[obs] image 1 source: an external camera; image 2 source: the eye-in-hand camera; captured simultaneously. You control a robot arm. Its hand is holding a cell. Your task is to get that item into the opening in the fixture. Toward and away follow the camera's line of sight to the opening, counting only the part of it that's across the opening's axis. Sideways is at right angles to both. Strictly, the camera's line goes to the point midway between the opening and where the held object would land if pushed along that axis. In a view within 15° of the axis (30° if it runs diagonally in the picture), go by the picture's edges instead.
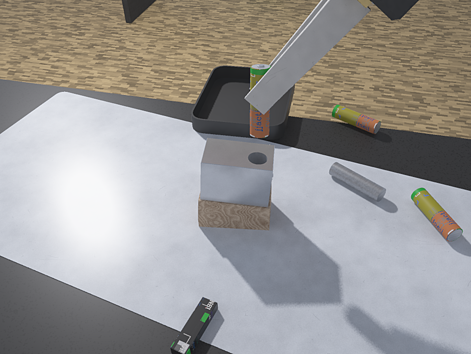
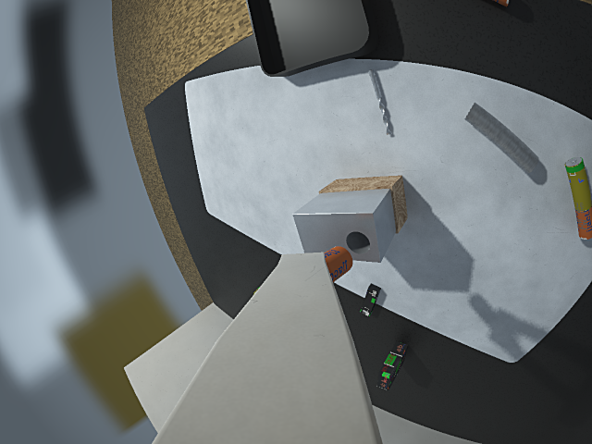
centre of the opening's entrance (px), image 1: (257, 158)
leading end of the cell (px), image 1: (259, 134)
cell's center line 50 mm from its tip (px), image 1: (260, 83)
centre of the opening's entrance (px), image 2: (357, 243)
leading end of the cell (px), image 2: (340, 259)
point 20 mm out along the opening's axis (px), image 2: (347, 258)
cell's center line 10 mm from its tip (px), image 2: (332, 265)
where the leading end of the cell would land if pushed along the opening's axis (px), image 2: (356, 239)
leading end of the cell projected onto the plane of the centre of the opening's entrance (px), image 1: (257, 156)
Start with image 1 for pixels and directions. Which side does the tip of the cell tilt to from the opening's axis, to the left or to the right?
right
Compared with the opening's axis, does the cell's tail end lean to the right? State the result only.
no
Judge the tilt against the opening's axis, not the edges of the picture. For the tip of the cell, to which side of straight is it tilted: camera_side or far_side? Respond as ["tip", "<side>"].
["tip", "camera_side"]
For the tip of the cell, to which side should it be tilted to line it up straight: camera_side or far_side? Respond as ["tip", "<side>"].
["tip", "far_side"]
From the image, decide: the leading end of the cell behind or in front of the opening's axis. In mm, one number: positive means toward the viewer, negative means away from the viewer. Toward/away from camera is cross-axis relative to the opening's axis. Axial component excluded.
-3.2
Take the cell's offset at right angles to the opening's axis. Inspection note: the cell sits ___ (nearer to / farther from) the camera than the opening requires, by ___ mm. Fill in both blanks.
Farther from, 3.2 mm
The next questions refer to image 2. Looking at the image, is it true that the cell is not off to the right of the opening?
Yes
